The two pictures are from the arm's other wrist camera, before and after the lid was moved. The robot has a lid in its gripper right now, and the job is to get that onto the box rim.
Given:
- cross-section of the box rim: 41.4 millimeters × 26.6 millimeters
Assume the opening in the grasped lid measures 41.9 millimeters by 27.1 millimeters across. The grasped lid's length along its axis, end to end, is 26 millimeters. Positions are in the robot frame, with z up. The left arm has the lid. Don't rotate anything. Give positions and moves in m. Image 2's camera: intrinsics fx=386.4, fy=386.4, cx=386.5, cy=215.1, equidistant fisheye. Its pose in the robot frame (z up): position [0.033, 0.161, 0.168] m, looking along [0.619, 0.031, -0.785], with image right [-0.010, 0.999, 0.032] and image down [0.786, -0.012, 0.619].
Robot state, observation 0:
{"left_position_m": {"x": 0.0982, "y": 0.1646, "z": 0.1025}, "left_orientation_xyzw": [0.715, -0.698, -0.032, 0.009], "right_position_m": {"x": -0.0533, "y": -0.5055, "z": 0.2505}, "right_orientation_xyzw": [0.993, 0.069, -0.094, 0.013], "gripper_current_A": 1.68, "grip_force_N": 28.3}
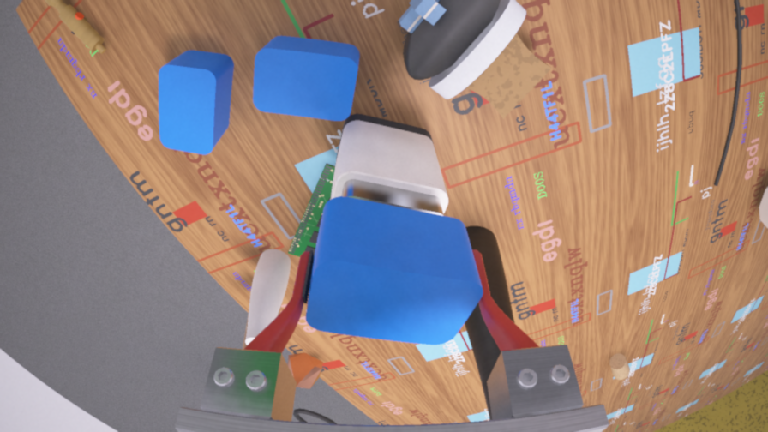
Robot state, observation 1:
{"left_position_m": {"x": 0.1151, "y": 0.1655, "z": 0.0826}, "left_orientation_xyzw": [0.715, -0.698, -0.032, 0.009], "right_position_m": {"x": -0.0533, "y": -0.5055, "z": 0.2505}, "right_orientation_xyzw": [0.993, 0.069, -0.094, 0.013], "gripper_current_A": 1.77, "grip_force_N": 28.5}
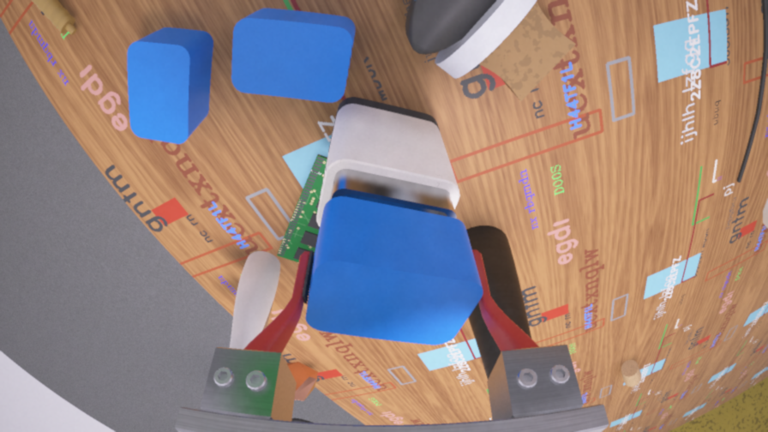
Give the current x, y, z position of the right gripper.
{"x": -0.0533, "y": -0.5055, "z": 0.2505}
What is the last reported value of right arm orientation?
[0.993, 0.069, -0.094, 0.013]
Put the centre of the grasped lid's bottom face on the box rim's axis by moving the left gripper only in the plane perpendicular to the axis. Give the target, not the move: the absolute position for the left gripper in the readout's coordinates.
{"x": 0.1151, "y": 0.1656, "z": 0.0826}
